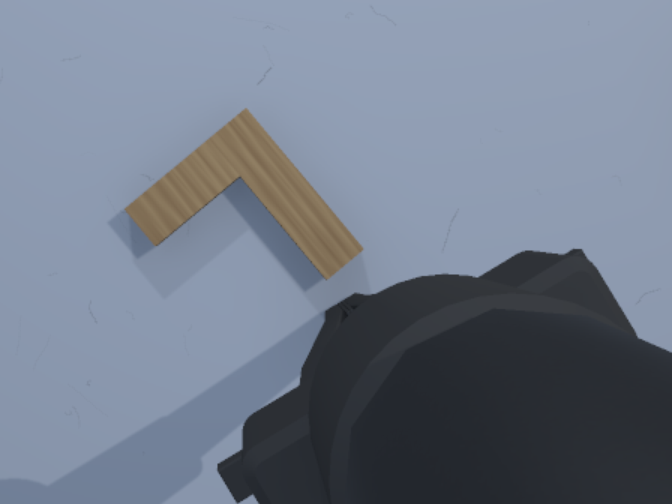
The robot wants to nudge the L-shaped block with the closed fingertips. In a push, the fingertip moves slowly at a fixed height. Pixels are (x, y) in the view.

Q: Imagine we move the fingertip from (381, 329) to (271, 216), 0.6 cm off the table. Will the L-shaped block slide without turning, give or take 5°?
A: Yes
